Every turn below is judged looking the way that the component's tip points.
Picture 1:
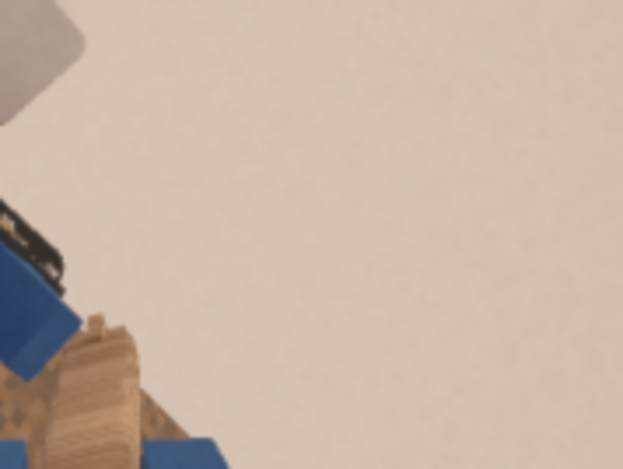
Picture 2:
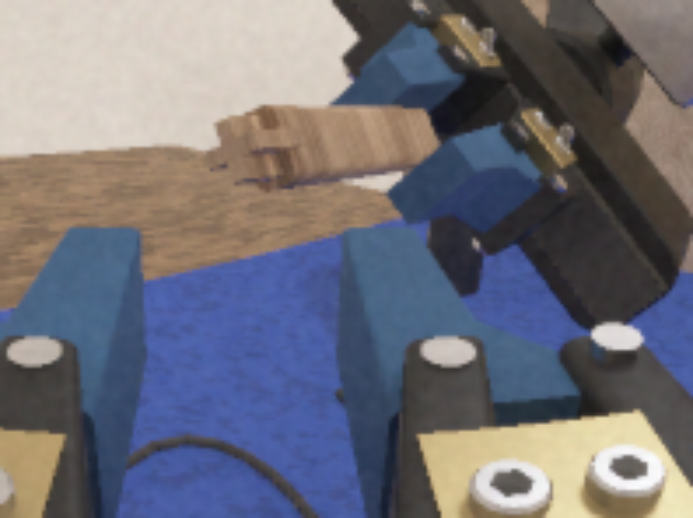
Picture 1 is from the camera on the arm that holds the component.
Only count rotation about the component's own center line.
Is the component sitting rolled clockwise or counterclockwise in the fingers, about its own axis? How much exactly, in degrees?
16° counterclockwise
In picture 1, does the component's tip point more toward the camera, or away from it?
away
